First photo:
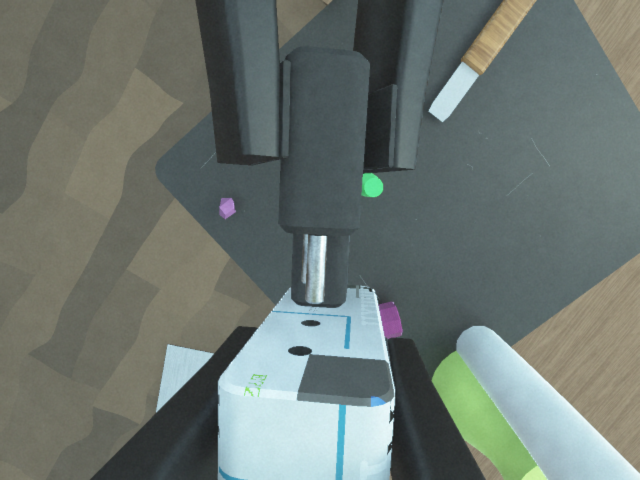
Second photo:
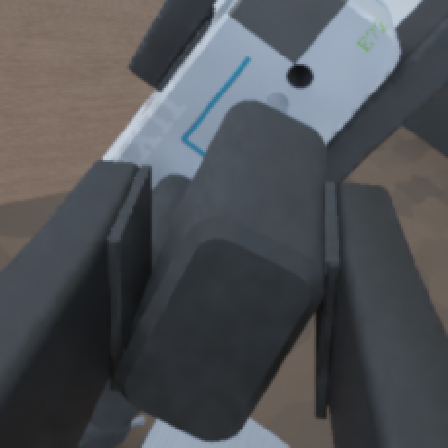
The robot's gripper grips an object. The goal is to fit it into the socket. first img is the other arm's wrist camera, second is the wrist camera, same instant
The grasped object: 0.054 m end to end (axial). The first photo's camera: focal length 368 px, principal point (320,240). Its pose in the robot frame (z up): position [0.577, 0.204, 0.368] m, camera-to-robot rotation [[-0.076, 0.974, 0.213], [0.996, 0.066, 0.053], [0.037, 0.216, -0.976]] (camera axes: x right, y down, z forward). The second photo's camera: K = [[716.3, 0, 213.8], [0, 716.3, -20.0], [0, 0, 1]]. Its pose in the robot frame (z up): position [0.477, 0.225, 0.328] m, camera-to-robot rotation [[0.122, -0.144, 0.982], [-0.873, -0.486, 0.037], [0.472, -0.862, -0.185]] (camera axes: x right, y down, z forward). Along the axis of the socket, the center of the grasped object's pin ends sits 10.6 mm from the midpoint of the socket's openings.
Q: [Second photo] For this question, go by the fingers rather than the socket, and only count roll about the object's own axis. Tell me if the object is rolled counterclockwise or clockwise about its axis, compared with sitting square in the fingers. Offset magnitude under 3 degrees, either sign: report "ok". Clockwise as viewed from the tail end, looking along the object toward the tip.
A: clockwise

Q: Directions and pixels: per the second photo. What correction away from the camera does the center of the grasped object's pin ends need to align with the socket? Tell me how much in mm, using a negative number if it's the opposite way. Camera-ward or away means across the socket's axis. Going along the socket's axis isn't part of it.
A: -2.4

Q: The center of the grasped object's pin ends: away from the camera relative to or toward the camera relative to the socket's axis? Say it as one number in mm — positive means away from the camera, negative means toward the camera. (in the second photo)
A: 2.4

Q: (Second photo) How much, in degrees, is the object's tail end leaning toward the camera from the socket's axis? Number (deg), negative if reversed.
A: 0

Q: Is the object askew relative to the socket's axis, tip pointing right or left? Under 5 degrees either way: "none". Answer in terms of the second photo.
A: none

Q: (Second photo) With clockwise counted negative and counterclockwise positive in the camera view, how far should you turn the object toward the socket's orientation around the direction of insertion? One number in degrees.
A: -11°

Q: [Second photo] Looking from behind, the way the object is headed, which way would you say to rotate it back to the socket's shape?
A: Clockwise.

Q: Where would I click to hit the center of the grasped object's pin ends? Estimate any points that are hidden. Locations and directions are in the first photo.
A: (311,291)

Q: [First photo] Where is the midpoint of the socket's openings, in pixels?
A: (306,335)

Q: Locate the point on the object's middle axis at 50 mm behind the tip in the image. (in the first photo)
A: (321,88)

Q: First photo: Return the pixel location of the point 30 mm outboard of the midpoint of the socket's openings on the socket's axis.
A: (310,215)

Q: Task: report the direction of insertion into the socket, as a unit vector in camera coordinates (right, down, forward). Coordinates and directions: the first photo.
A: [-0.04, 0.99, 0.11]

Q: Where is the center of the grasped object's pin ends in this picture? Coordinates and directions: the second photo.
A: (256,142)

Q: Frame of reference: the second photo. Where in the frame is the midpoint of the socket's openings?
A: (271,109)

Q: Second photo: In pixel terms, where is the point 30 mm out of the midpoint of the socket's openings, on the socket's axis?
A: (259,186)

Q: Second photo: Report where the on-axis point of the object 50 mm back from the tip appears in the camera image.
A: (217,323)

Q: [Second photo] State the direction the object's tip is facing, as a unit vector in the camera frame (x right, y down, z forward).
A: [0.15, -0.24, 0.96]

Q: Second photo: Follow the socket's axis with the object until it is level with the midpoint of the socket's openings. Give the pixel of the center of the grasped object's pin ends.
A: (260,118)

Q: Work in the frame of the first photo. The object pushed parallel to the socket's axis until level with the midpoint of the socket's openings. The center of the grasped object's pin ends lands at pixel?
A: (309,331)

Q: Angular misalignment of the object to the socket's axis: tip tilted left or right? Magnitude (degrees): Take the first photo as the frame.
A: left, 1 degree
